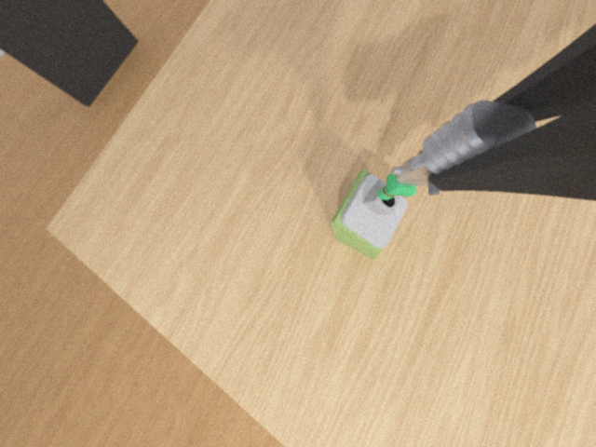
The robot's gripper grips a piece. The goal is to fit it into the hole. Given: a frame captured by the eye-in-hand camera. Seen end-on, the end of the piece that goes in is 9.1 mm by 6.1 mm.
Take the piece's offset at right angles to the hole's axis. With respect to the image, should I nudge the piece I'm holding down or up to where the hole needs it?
down
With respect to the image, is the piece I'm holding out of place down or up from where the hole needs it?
up
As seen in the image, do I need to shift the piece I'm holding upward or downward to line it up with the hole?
downward
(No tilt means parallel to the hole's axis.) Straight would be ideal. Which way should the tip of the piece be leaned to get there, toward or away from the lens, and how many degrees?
Toward the lens, 5°
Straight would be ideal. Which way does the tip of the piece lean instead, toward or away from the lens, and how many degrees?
Away from the lens, 5°
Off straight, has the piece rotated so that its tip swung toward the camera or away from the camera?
Away from the camera
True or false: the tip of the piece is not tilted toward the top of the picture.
True
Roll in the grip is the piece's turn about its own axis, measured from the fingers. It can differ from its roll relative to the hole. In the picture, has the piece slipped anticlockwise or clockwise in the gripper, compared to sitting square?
anticlockwise
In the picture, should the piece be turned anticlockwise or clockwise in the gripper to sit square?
clockwise
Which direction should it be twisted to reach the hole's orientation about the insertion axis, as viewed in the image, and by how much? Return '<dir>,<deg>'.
clockwise,26
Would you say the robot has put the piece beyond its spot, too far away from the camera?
No
